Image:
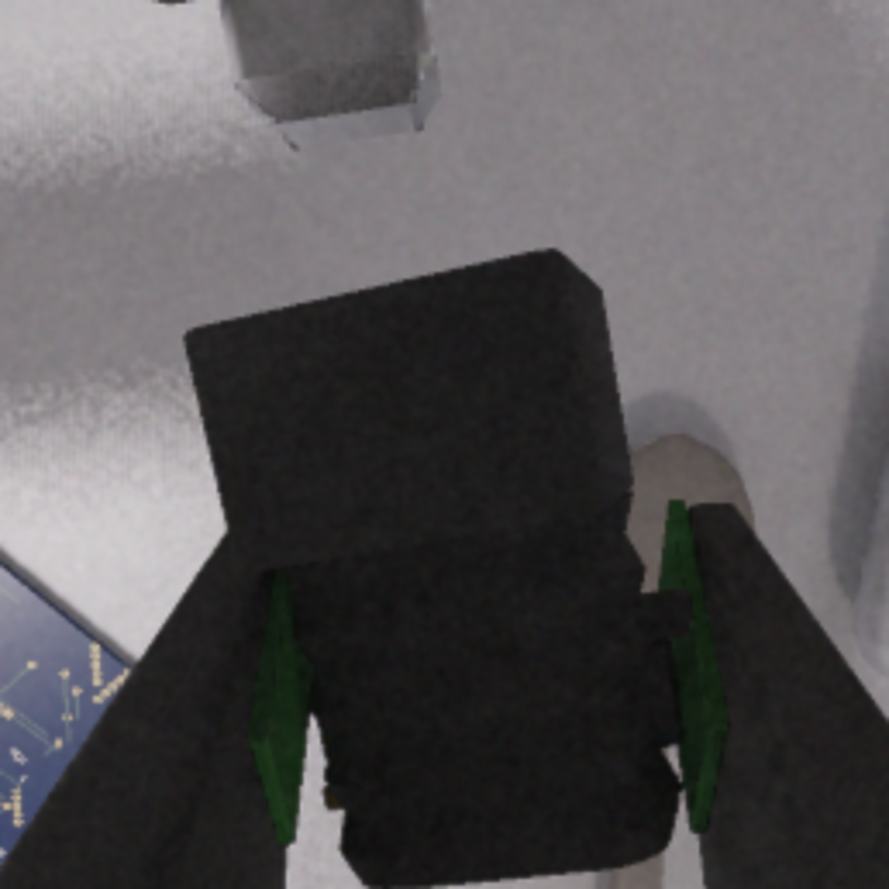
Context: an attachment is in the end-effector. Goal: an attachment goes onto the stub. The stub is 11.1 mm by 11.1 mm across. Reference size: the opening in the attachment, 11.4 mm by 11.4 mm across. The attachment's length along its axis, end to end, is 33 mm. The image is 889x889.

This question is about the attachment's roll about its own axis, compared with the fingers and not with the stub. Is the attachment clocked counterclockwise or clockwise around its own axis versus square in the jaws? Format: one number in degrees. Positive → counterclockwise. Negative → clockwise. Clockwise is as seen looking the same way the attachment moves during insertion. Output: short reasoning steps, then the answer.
Across its leading end, its midline runs from (251, 341) to (585, 268)
Square in the fingers, that would run from (240, 339) to (585, 273)
So it's rolled about 12° counterclockwise
So: 12
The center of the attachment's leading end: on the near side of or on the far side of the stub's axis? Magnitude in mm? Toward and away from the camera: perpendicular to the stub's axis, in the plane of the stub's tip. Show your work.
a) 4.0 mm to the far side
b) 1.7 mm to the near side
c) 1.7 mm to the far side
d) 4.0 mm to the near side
Leading end at (412, 306), stub at (350, 127)
Gap along the axis ≈ 10.7 mm
Pushed straight on, it lands at (381, 107)
Its miss has a component of 16.5 px to the near side
Scale that way ≈ 4.16 px/mm
Offset = 16.5 / 4.16 = 4.0 mm
So: d
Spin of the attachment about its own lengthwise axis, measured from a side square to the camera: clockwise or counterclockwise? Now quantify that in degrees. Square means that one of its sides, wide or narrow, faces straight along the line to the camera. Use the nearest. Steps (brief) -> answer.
Across its leading end, its midline runs from (251, 341) to (585, 268)
Square to the camera, that would run from (238, 338) to (584, 274)
So it's rolled about 14° counterclockwise
So: 14° counterclockwise
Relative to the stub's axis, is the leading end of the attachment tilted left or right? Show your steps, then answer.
Leading end at (412, 306)
30 mm back along its center line: (507, 800)
If it were straight, that would be at (488, 794)
The difference has a component of 17.3 px right
At about 15.98 px/mm, that's 17.3 / 15.98 = 1.1 mm
Its tail end leans asin(1.1 / 30) = 2° that way, so its leading end points left
So: Left
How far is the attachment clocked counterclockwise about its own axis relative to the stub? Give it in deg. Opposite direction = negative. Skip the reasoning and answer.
11
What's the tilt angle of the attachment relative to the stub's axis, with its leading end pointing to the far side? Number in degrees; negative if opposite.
3
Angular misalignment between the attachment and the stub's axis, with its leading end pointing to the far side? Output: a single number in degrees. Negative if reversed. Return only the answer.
3
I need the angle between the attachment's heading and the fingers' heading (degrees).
53
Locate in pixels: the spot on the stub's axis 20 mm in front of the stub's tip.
(406, 468)
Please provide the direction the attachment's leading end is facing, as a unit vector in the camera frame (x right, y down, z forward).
[-0.18, -0.97, -0.17]
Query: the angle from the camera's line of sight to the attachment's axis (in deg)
83
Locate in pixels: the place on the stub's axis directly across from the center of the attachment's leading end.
(381, 315)
